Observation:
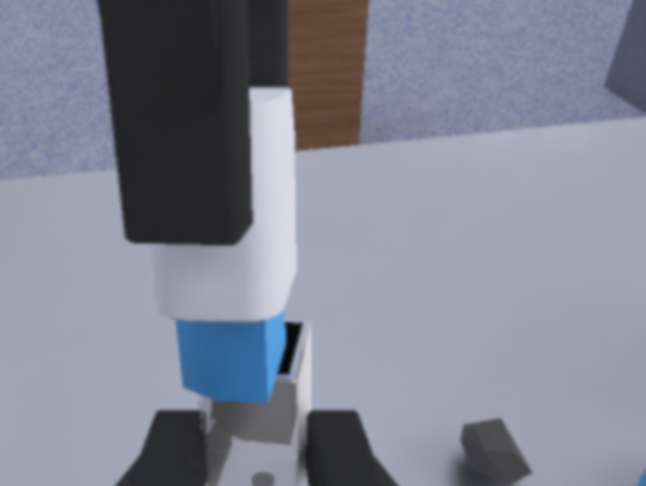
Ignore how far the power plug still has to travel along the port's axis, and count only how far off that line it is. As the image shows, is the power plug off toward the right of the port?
No

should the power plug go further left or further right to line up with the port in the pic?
further right

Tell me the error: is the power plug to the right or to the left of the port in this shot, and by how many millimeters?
To the left, 3.7 millimeters

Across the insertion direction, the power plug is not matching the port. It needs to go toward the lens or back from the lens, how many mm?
Back from the lens, 8.9 mm.

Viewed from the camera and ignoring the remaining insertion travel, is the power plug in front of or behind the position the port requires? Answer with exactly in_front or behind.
in_front

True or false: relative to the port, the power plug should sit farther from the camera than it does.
True
